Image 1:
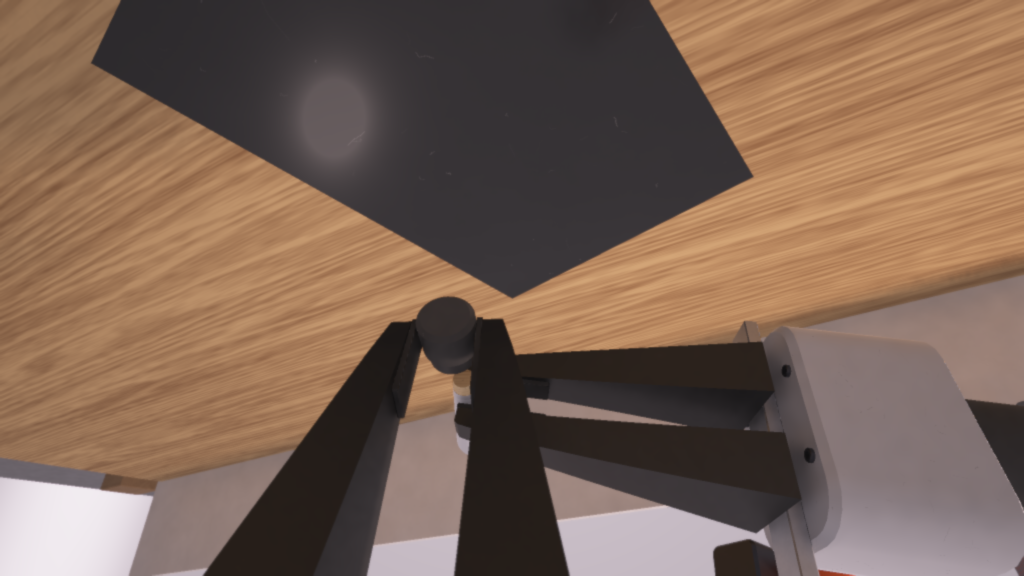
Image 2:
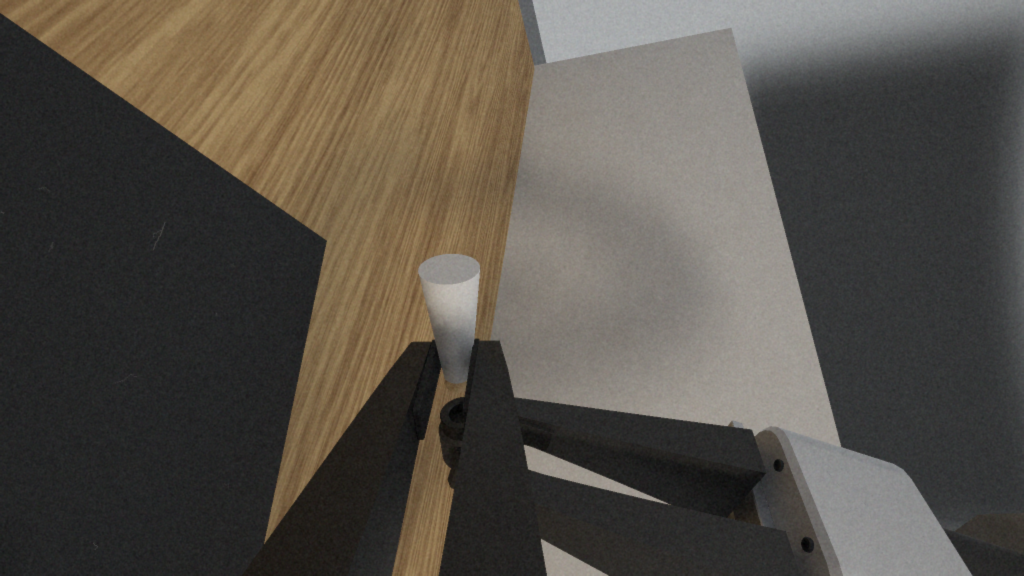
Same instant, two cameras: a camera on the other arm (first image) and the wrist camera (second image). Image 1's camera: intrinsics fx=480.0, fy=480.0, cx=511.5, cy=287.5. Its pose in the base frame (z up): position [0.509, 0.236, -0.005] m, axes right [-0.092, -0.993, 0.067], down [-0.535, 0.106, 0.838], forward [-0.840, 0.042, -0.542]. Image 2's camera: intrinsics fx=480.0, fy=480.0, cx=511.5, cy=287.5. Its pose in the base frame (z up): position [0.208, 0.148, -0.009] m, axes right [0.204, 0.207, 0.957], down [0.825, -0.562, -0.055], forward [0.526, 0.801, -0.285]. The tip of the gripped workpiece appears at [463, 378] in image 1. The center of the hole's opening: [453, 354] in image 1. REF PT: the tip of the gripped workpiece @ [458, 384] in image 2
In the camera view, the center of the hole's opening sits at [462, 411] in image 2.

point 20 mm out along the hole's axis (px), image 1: [459, 381]
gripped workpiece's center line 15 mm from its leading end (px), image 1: [468, 398]
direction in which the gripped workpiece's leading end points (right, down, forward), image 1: [-0.06, -0.70, -0.71]
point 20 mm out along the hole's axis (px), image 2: [457, 372]
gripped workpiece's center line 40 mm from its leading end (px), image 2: [451, 294]
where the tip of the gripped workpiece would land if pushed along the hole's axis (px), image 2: [462, 416]
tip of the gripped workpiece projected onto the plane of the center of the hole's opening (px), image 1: [459, 356]
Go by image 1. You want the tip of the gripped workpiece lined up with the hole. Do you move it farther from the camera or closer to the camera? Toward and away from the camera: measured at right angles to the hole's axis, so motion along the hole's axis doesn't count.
farther
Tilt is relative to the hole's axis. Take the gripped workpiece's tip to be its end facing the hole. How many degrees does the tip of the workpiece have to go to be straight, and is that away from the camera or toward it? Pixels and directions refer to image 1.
3°, toward the camera
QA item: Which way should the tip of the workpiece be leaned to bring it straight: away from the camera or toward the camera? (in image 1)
The tip should be leaned 3° toward the camera.
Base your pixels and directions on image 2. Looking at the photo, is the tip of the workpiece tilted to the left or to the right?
To the left.
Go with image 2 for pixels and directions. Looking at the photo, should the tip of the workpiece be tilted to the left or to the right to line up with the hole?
To the right.
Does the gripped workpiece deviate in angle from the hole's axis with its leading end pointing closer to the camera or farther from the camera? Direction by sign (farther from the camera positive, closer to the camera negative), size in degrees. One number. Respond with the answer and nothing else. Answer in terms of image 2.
2
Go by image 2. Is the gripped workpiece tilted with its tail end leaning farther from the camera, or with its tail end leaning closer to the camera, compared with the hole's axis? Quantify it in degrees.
closer, 2°
